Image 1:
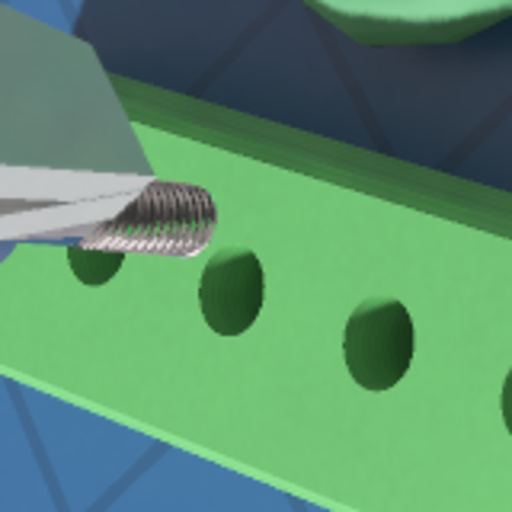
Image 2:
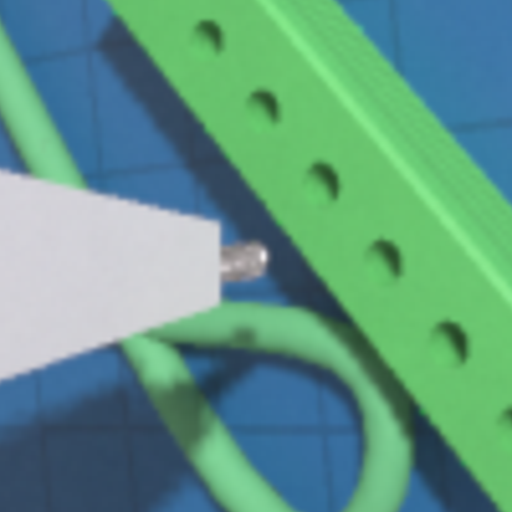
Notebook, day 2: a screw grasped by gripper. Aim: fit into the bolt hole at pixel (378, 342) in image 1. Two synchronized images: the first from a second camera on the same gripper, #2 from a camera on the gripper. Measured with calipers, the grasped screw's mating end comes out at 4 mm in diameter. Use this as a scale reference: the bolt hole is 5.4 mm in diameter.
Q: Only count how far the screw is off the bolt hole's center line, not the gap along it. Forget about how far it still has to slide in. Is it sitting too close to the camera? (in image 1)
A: No

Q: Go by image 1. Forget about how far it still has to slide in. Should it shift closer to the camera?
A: Yes

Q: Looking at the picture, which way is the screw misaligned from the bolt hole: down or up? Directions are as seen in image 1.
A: Up
